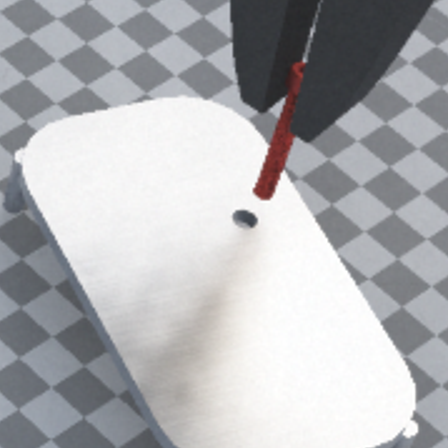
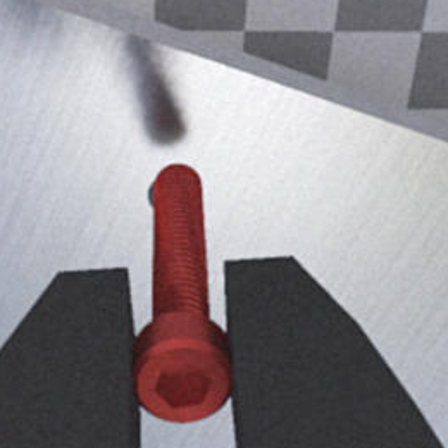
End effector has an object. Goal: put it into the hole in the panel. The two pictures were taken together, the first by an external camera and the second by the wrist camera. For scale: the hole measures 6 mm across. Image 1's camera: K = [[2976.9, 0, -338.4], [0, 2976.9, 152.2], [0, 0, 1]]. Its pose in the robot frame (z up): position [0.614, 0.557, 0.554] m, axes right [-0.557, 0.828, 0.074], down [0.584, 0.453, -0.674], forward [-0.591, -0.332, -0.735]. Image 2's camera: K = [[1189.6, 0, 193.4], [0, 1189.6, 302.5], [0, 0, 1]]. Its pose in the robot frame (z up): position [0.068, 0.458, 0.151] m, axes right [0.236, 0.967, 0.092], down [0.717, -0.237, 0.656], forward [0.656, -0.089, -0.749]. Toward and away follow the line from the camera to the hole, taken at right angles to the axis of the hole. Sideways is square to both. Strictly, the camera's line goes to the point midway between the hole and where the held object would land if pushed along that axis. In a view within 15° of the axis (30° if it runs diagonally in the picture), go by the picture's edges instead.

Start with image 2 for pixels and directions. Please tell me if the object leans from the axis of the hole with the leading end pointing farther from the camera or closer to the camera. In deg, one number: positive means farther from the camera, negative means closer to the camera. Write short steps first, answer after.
If it were straight, the object would be seen about 36° from end-on
It's seen about 25° from end-on
Its tail end leans 36 - 25 = 11° closer to the camera, so its leading end points farther from the camera
Answer: 11
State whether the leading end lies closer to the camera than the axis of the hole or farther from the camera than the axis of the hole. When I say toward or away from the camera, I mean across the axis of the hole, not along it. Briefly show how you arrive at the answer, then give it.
Image 2: leading end at [177, 183], hole at [175, 194]
Image 1: leading end at [262, 194], hole at [244, 219]
Let g be the gap along the axis, d the offset away from image 2's camera, and s the offset to the right in image 2
s ≈ 0.4 mm
In image 2 it looks -1.0 mm out along the axis: 0.59 g + 0.81 d = -1.0
In image 1 it looks 6.7 mm out along the axis: 0.69 g - 0.67 d - 0.26 s = 6.7
Solving: g = 5.1 mm, d = -4.9 mm
Answer: closer
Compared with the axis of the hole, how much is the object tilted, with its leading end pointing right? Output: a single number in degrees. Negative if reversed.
3
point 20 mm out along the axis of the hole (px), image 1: [264, 160]
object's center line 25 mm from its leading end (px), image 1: [294, 108]
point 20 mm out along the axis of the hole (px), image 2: [192, 319]
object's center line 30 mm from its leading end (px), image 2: [181, 345]
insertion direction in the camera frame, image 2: [-0.09, -0.66, 0.75]
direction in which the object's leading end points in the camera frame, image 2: [-0.02, -0.51, 0.86]
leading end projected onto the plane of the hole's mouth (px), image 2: [174, 155]
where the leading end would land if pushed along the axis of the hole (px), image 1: [257, 208]
